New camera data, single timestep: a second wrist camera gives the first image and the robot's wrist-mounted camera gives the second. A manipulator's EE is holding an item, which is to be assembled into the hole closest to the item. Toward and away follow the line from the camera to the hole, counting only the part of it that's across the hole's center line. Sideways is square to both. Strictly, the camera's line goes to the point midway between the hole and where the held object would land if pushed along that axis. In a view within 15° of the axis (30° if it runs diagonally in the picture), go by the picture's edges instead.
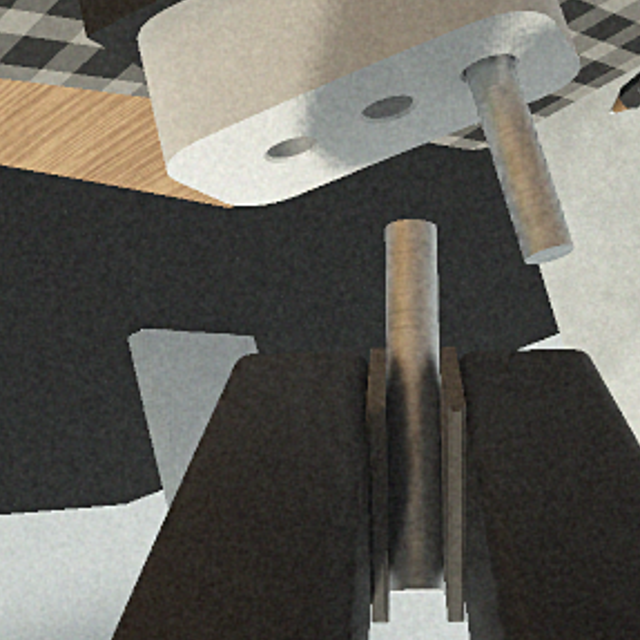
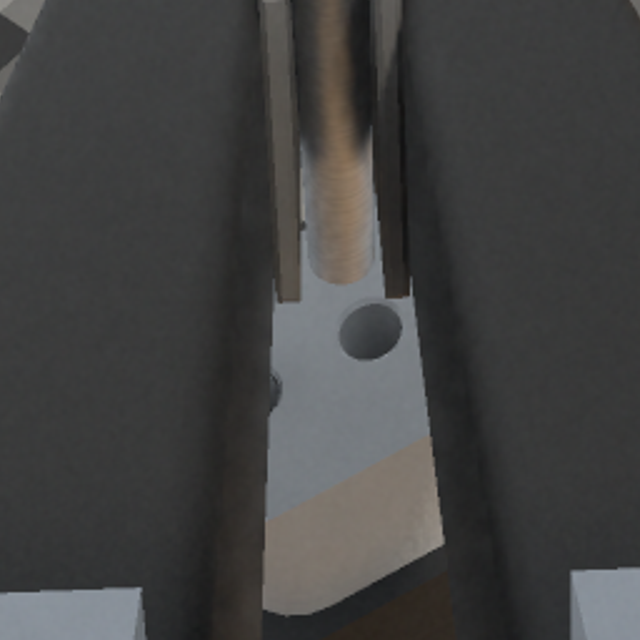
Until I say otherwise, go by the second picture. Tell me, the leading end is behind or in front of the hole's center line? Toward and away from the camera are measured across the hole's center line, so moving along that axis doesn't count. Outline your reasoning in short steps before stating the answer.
The second picture: leading end at [341, 256], hole at [368, 329]
The first picture: leading end at [410, 228], hole at [388, 109]
Let g be the gap along the axis, d the offset away from the second picture's camera, and s the offset to the right in the second picture
s ≈ 0.5 mm
In the second picture it looks 5.8 mm out along the axis: 0.59 g + 0.81 d = 5.8
In the first picture it looks 11.8 mm out along the axis: 0.92 g + 0.38 d + 0.09 s = 11.8
Solving: g = 14.0 mm, d = -3.1 mm
Answer: in front
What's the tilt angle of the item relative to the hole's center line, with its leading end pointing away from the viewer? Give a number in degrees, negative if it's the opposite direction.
6
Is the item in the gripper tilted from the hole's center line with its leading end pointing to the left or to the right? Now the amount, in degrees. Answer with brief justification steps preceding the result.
Leading end at [341, 256]
20 mm back along its center line: [333, 86]
If it were straight, that would be at [260, 89]
The difference has a component of 66.6 px to the right
At about 14.7 px/mm, that's 66.6 / 14.7 = 4.5 mm
Its tail end leans asin(4.5 / 20) = 13° that way, so its leading end points to the left
Answer: left, 13°
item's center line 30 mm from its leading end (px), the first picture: [415, 533]
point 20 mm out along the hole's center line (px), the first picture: [441, 287]
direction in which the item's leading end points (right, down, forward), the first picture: [-0.01, -0.98, 0.18]
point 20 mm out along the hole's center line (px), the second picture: [298, 185]
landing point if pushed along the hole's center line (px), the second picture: [388, 354]
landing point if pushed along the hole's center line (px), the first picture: [374, 102]
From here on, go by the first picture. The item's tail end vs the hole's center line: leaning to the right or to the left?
left
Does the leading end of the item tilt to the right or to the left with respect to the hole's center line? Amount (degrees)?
right, 14°
